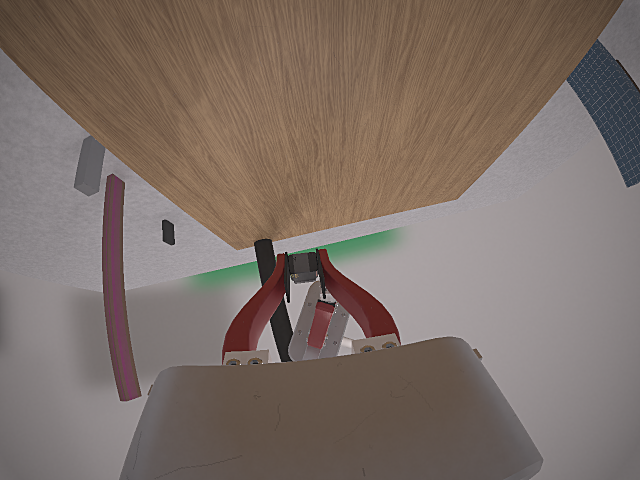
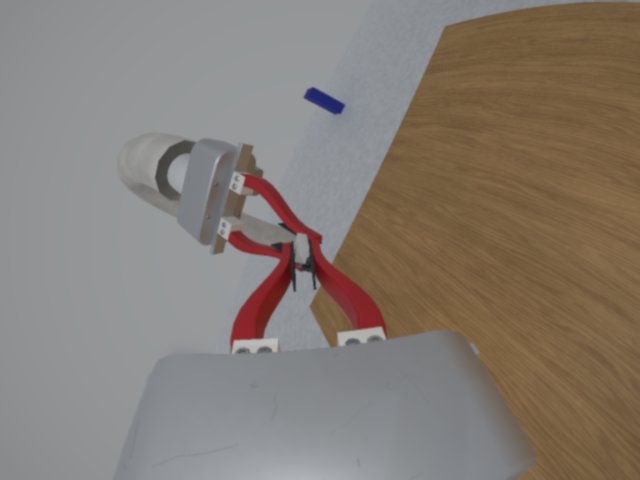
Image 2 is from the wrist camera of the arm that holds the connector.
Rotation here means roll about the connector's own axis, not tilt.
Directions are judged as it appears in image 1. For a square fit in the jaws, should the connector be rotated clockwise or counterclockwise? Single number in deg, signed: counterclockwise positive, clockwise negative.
-19
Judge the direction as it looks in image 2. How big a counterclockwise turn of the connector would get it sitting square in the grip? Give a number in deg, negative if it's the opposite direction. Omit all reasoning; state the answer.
19
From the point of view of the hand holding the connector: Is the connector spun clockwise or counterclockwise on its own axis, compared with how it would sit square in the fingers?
Clockwise
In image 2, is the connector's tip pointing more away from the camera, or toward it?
Away
